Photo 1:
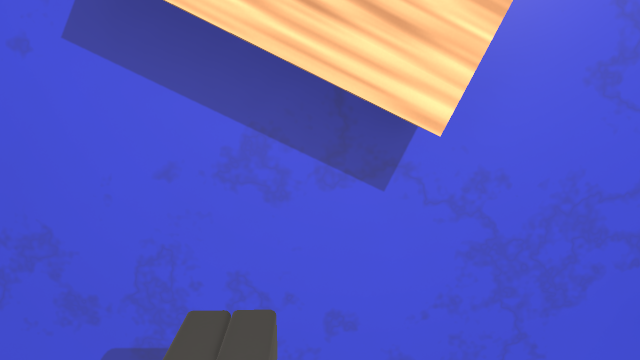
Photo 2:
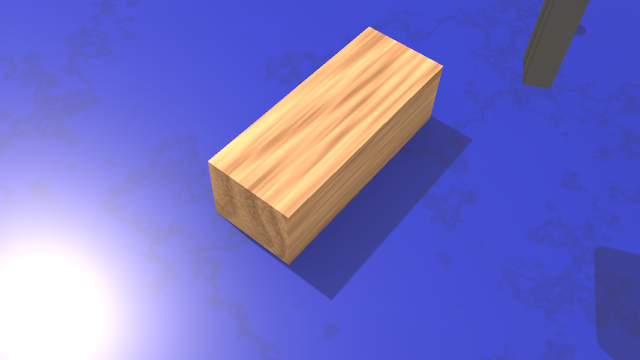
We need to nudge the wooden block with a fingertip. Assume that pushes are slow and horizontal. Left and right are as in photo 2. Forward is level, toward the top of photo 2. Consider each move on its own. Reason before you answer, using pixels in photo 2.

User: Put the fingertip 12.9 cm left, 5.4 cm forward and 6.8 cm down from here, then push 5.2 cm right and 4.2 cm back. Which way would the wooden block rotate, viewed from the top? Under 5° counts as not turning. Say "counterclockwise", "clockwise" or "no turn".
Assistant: Center of mass: (331, 137)
Path: (265, 87) to (356, 143)
Looking along the push, its line passes 0.5 cm right of the center of mass.
Pushing on the right turns it counterclockwise.
Answer: counterclockwise

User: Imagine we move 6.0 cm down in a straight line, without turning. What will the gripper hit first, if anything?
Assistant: Path of the gripper's tip: (536, 71) to (502, 155)
Height above the table: 10.4 cm to 4.4 cm
Nothing is in the way.
Answer: Nothing

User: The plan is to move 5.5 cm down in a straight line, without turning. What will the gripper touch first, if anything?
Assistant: Path of the gripper's tip: (536, 71) to (504, 149)
Height above the table: 10.4 cm to 4.9 cm
Nothing is in the way.
Answer: Nothing

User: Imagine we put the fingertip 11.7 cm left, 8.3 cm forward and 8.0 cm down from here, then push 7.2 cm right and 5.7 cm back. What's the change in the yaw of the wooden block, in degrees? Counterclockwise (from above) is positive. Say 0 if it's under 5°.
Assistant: Center of mass: (331, 137)
Path: (287, 69) to (408, 141)
Looking along the push, its line passes 2.5 cm left of the center of mass.
Pushing on the left turns it clockwise.
Answer: -48

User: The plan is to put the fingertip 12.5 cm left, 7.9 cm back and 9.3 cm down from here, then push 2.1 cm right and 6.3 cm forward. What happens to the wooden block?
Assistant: Center of mass: (331, 137)
Path: (260, 316) to (304, 211)
The line of the push goes through the center of mass.
That leaves almost no lever to turn it.
Answer: It slides along with almost no turn.
